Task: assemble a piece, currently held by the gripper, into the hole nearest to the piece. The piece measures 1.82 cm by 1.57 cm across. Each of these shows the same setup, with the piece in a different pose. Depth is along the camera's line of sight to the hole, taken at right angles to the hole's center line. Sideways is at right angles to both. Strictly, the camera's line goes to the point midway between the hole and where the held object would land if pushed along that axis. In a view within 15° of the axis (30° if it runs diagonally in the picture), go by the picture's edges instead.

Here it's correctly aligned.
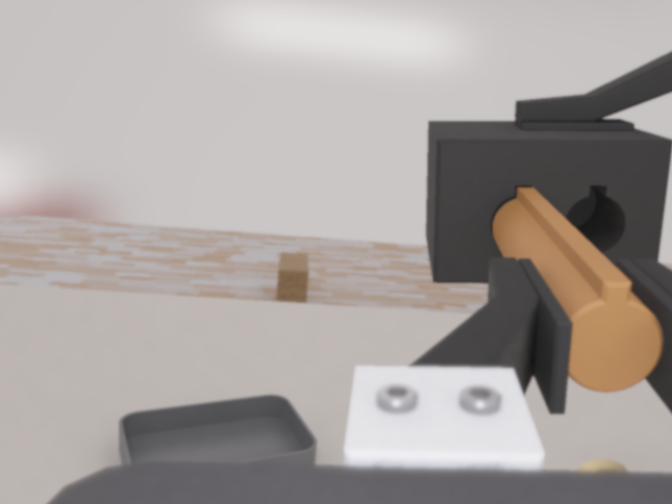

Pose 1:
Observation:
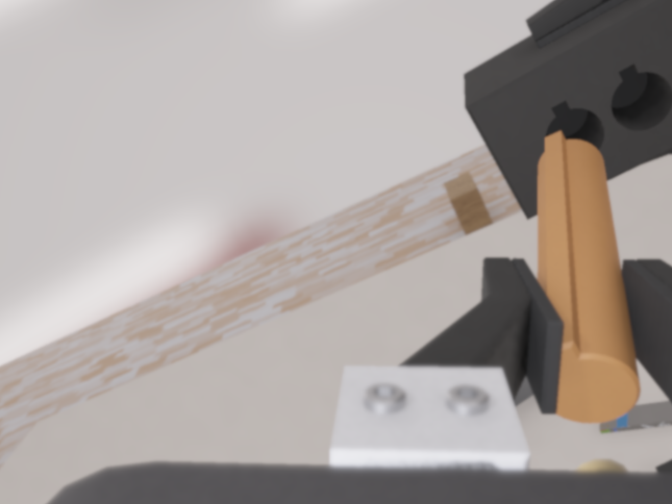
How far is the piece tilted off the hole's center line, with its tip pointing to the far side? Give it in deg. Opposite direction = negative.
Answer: -6
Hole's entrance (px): x=574, y=136
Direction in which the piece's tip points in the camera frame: [0.20, -0.57, 0.80]
